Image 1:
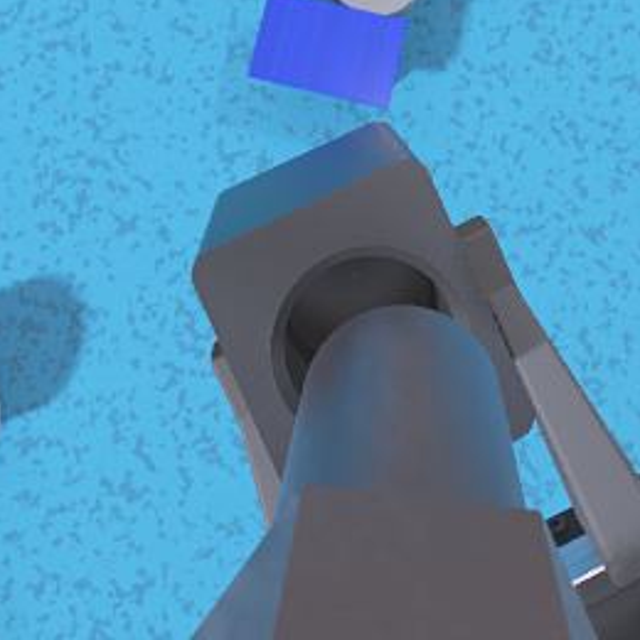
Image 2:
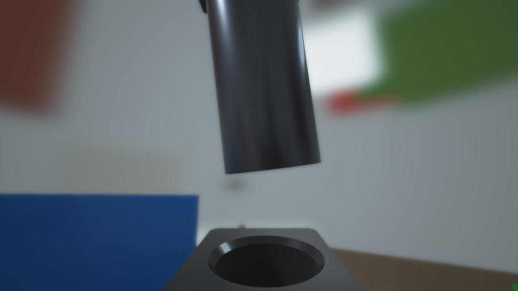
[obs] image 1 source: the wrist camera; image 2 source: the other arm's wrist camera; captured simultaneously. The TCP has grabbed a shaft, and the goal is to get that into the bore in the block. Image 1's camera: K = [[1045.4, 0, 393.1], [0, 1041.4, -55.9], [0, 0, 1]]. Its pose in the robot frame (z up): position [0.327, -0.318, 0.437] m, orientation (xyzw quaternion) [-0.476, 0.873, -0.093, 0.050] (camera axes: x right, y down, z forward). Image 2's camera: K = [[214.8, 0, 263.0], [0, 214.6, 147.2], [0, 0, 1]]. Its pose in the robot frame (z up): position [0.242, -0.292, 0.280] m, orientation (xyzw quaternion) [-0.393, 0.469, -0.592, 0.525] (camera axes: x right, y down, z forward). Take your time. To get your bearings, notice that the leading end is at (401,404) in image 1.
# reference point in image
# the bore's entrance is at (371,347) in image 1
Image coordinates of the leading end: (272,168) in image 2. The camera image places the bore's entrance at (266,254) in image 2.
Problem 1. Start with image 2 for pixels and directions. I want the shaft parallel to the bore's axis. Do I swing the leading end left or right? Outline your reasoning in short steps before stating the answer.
Leading end at (272,168)
30 mm back along its center line: (259,64)
If it were straight, that would be at (272,63)
The difference has a component of 12.9 px left
At about 3.49 px/mm, that's 12.9 / 3.49 = 3.7 mm
Its tail end leans asin(3.7 / 30) = 7° that way, so its leading end points right
Answer: left
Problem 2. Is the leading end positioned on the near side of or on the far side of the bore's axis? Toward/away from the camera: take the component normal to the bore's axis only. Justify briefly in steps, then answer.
Image 2: leading end at (272,168), bore at (266,254)
Image 1: leading end at (401,404), bore at (371,347)
Let g be the gap along the axis, d the offset away from image 2's camera, and s the offset to the right in image 2
s ≈ 1.9 mm
In image 2 it looks 21.5 mm out along the axis: 0.92 g + 0.38 d - 0.01 s = 21.5
In image 1 it looks 7.9 mm out along the axis: 0.32 g - 0.94 d - 0.14 s = 7.9
Solving: g = 23.7 mm, d = -0.6 mm
Answer: near side
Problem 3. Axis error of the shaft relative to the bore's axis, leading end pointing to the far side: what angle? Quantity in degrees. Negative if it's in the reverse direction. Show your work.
If it were straight, the shaft would be seen about 88° from end-on
It's seen about 88° from end-on
Its tail end leans 88 - 88 = 0°
Answer: 0
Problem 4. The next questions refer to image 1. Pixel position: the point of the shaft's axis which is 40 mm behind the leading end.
(400,590)
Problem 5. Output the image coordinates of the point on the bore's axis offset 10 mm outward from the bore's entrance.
(377,369)
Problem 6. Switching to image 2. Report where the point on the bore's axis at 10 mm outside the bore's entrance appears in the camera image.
(266,217)
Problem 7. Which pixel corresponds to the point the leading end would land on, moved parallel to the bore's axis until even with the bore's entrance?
(273,255)
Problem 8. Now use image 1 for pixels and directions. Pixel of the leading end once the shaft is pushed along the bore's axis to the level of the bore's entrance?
(385,345)
